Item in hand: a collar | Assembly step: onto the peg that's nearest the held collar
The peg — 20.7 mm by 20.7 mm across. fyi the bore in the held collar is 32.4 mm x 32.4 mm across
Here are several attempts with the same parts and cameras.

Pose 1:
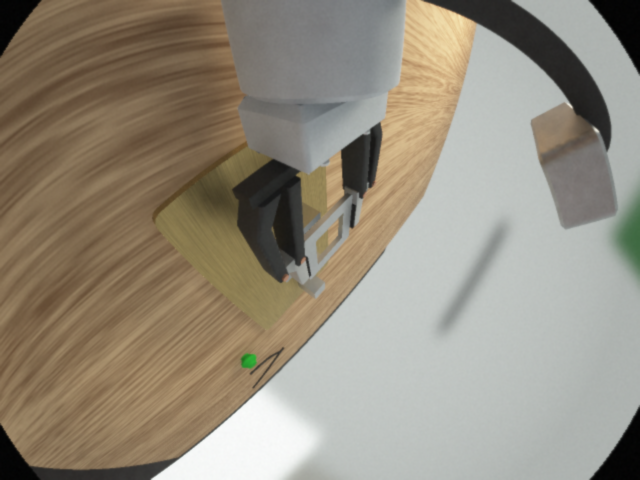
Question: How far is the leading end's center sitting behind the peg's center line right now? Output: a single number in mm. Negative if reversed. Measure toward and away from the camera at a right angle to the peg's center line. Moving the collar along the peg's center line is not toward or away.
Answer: 0
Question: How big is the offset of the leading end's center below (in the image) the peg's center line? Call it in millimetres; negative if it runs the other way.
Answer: 0
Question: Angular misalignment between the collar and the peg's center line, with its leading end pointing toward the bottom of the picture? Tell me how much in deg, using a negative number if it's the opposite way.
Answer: 0
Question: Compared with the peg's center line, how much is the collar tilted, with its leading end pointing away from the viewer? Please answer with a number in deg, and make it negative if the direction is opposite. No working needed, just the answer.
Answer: 0
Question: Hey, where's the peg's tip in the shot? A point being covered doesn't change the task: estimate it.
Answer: (312,228)
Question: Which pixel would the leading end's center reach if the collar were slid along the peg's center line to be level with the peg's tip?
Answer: (312,228)

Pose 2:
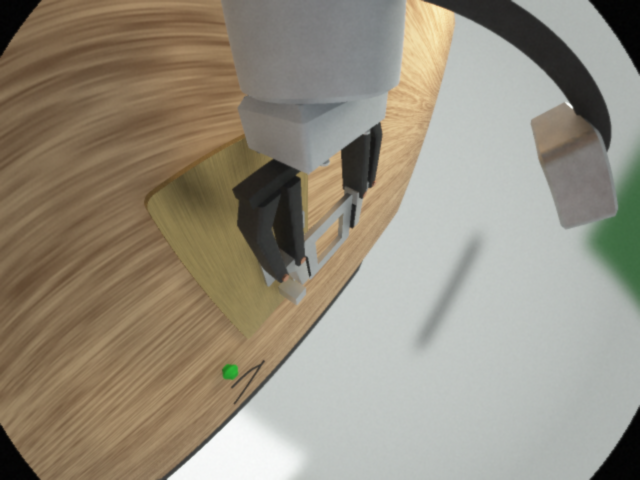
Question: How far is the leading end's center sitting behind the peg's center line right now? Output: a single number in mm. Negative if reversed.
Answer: -1
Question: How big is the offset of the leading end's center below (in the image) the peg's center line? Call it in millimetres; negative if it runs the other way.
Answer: -4
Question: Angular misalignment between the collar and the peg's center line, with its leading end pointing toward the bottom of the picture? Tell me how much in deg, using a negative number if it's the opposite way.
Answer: -3
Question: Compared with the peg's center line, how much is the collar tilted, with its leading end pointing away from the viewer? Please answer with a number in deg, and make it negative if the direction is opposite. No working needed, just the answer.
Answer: +3
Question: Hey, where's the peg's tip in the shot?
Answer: (296,226)
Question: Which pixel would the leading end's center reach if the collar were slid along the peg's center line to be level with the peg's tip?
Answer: (298,222)

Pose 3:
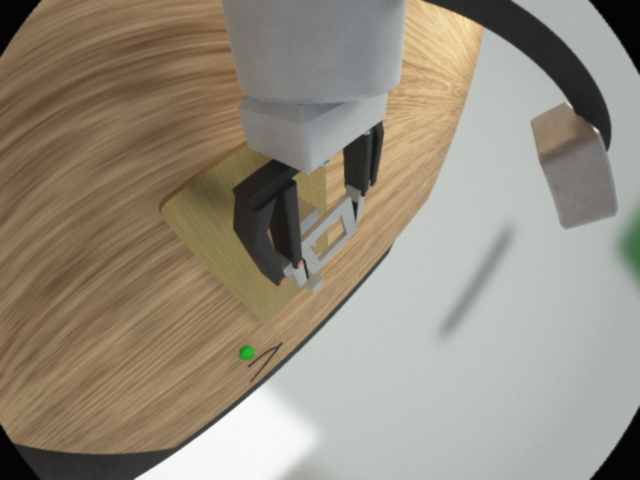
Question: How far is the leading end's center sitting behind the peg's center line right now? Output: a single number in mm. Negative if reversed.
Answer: -5
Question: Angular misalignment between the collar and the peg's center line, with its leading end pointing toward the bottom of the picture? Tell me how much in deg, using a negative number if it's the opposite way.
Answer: -5
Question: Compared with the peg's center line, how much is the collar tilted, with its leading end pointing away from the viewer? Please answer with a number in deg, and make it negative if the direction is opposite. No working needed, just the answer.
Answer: +3
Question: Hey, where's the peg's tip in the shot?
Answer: (309,223)
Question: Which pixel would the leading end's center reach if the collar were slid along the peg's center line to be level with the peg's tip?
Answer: (306,223)

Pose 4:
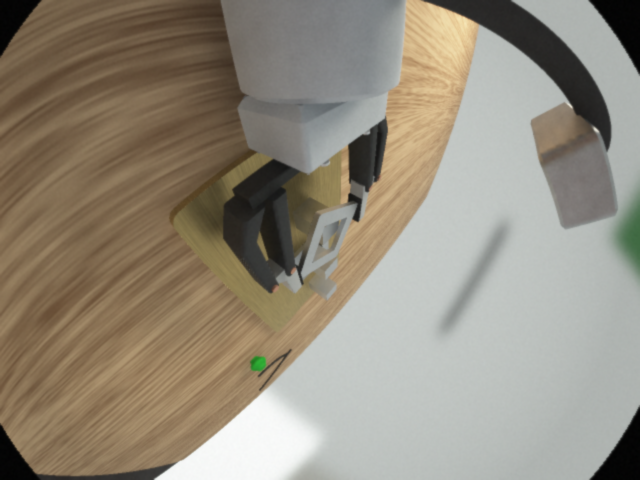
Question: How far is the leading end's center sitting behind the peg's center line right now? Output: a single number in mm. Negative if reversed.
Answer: -3
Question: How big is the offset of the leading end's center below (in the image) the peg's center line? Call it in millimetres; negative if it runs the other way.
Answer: +7
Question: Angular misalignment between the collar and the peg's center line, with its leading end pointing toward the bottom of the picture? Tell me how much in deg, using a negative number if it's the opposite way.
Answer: 0
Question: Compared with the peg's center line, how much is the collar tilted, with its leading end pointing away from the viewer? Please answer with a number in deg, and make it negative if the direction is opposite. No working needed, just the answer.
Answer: 0
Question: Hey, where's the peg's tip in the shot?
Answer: (331,229)
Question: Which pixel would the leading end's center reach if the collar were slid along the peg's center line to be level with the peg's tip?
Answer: (325,236)

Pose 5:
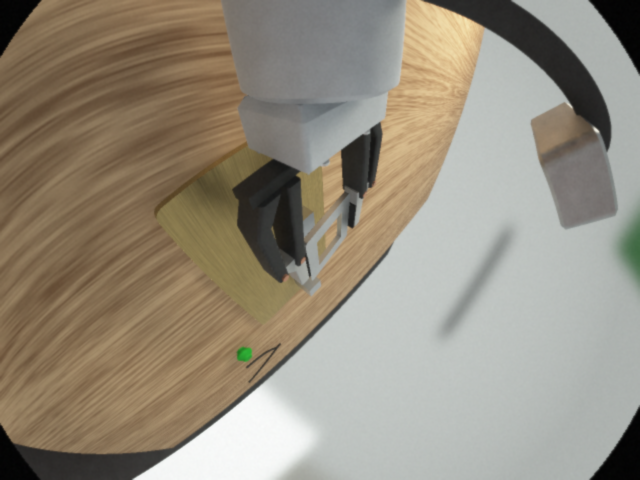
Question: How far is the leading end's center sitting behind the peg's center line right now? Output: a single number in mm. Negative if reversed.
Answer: -5
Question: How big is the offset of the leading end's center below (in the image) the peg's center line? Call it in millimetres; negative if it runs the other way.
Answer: -3
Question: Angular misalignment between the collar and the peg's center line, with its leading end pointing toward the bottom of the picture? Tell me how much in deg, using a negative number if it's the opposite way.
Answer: +6
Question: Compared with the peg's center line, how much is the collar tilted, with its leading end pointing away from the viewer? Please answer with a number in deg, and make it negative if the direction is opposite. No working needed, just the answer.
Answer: -3
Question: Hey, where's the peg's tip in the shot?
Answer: (306,227)
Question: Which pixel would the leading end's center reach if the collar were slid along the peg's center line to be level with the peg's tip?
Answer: (305,223)

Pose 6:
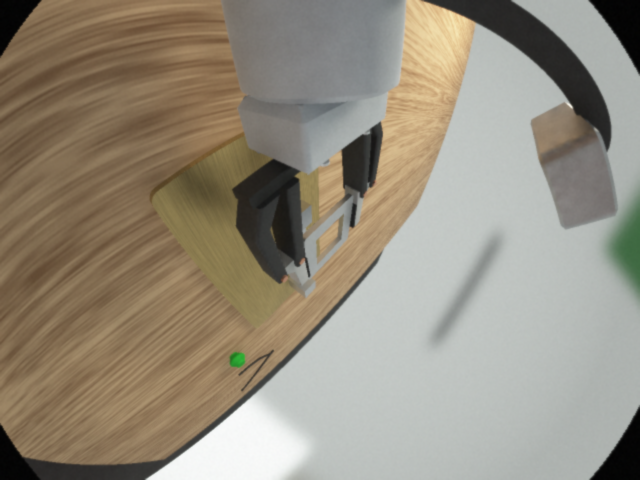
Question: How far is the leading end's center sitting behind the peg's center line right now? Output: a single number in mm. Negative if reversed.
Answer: 0
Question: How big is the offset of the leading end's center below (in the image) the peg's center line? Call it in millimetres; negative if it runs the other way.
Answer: +1
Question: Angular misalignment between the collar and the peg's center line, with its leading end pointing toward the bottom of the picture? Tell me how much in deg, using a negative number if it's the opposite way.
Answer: 0
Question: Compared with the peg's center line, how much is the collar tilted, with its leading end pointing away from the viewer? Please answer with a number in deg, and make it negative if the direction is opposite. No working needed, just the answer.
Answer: 0
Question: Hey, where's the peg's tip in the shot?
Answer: (303,221)
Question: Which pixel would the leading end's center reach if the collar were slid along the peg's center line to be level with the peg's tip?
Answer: (302,222)

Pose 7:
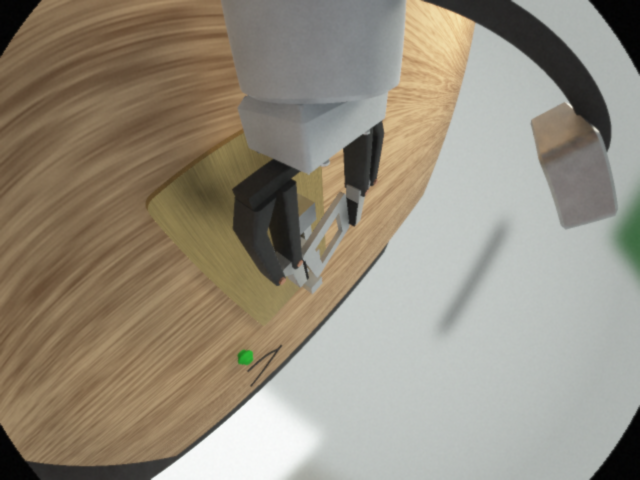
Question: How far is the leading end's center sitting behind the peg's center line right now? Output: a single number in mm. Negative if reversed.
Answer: +5
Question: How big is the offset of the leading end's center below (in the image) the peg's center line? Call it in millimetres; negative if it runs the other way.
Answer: +4
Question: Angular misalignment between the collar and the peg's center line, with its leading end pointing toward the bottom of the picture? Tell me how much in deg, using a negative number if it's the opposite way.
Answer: +5
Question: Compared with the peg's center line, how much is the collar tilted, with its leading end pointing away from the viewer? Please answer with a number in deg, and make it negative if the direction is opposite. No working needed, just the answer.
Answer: -3
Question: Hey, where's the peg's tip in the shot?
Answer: (307,219)
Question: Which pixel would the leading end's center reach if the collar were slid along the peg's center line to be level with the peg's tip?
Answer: (306,225)
